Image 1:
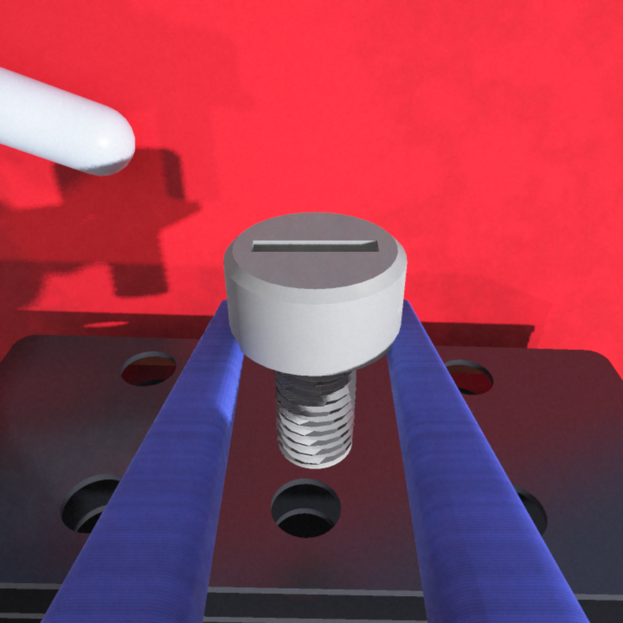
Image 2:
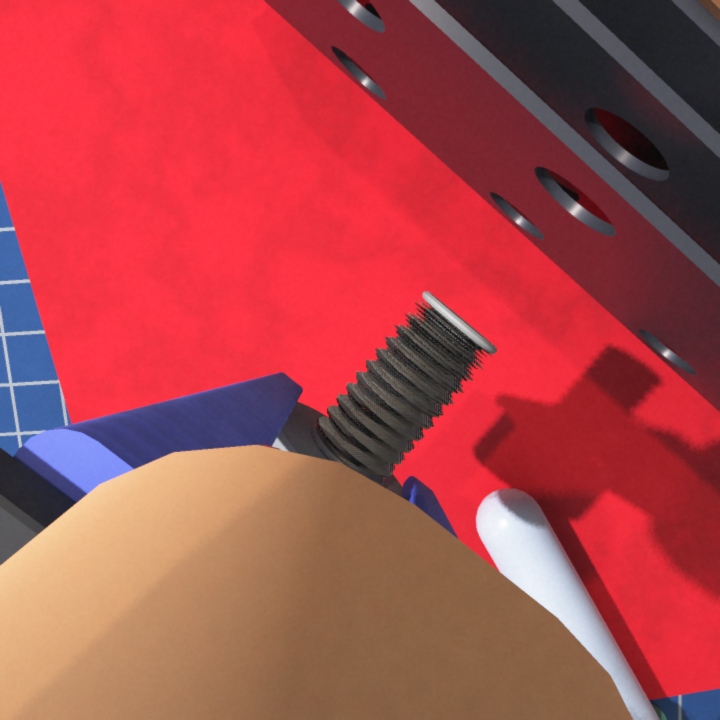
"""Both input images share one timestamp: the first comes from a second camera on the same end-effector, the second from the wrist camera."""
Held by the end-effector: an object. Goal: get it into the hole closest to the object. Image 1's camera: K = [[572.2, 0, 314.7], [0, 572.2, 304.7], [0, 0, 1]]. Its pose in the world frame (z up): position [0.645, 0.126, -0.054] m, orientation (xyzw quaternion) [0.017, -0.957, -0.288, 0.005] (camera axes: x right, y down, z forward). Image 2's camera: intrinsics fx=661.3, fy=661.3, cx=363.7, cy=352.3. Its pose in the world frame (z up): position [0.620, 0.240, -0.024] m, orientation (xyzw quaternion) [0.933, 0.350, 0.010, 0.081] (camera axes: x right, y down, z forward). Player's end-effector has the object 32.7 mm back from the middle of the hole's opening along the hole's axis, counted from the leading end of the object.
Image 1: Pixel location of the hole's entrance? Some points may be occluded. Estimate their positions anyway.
(306, 506)

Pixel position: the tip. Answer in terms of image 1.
(315, 441)

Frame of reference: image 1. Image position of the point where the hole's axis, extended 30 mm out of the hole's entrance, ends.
(308, 435)

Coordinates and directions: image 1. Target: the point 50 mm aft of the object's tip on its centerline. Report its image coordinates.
(315, 275)

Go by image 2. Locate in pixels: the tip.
(462, 319)

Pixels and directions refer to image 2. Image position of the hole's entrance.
(574, 201)

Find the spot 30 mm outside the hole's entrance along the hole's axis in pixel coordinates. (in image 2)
(474, 312)

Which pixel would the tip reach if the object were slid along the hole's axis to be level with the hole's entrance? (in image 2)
(574, 195)

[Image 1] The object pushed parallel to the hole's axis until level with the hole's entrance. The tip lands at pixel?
(311, 519)

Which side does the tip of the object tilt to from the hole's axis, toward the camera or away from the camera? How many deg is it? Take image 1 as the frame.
0°

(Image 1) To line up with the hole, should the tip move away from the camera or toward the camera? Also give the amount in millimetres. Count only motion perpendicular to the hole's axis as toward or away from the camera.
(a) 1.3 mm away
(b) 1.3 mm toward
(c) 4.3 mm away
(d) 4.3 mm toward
c

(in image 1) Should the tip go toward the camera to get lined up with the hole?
No

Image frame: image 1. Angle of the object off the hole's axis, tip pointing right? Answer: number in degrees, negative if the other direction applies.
2
